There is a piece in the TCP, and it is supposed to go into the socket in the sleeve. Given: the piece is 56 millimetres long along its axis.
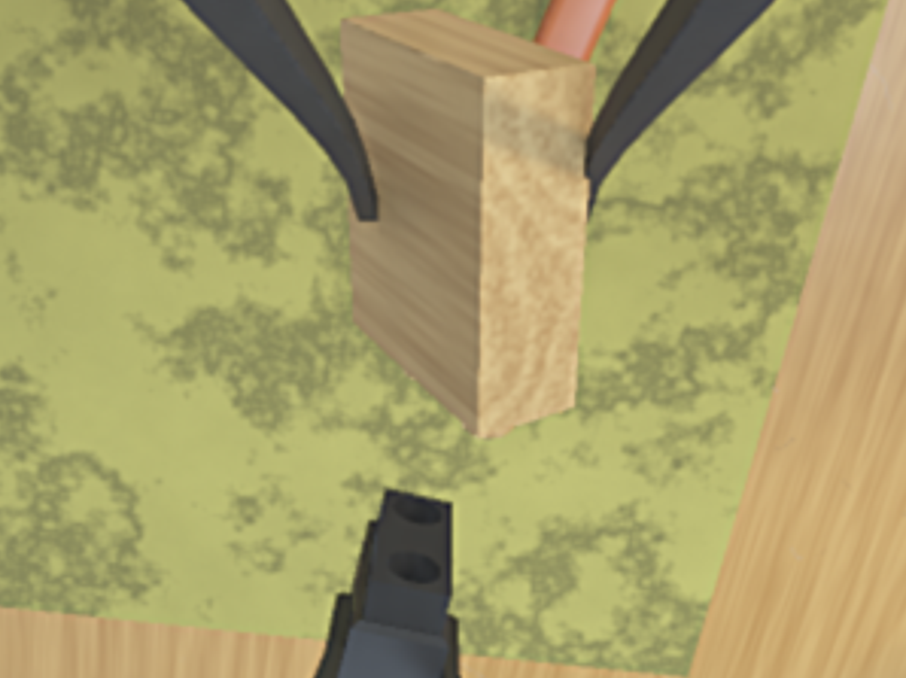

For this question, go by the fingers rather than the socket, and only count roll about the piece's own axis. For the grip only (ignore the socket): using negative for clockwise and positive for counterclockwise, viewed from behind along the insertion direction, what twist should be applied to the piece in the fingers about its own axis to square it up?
-31.7°

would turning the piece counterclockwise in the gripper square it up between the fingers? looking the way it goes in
no

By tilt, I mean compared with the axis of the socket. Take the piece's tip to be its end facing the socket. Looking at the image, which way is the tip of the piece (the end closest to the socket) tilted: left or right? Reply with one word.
right

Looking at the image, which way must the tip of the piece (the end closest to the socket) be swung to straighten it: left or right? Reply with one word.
left

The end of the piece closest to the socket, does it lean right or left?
It leans right.

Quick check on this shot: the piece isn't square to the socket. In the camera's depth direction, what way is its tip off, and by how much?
Away from the camera, 11.7°

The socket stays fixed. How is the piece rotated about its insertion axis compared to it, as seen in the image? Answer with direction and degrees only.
counterclockwise 31.7 degrees

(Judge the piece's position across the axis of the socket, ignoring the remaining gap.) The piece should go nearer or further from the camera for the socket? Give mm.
Further, 6 mm.

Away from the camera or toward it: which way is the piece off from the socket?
toward
